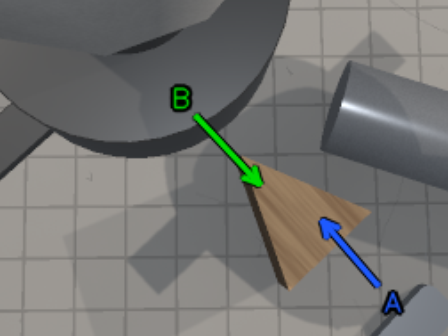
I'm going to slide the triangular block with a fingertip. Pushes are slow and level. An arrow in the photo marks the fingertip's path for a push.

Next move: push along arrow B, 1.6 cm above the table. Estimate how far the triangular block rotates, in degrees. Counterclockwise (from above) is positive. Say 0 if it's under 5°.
0
